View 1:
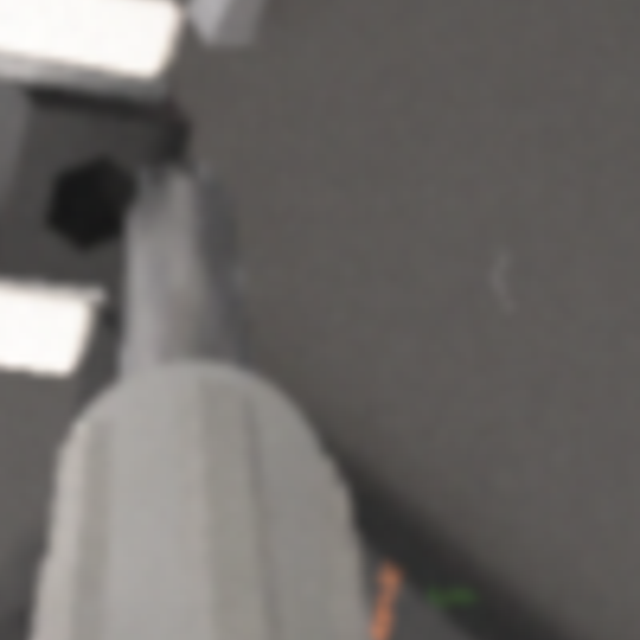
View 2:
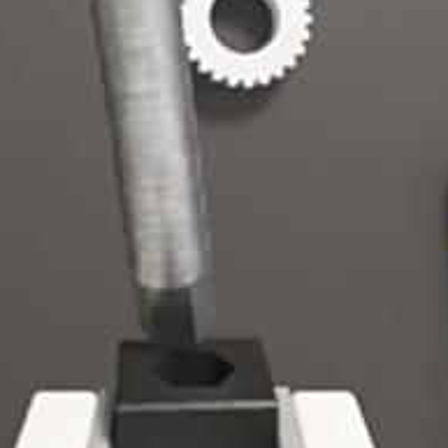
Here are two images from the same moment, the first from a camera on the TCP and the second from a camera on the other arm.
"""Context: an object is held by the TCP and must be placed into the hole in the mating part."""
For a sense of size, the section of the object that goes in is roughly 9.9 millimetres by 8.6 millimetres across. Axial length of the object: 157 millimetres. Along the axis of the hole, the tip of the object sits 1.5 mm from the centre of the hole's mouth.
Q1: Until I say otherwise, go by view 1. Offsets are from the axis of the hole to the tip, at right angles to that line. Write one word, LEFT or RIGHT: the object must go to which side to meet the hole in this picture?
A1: LEFT
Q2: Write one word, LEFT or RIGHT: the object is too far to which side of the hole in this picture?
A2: RIGHT
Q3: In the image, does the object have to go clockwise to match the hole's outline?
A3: No.
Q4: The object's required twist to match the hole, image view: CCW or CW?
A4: CCW
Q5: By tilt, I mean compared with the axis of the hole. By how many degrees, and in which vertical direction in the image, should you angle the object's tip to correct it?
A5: 11° up
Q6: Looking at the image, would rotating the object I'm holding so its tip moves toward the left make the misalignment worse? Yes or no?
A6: No
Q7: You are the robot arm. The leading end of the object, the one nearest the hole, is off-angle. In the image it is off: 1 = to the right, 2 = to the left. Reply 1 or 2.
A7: 1
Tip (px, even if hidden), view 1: [181, 205]
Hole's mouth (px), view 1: [93, 203]
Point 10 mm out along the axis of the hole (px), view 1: [121, 247]
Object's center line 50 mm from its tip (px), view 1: [187, 355]
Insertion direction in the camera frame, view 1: [-0.25, -0.20, 0.95]
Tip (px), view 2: [178, 325]
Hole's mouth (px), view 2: [193, 368]
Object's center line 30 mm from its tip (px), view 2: [151, 118]
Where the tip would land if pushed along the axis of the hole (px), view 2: [178, 337]
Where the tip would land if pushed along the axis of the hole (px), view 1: [177, 199]
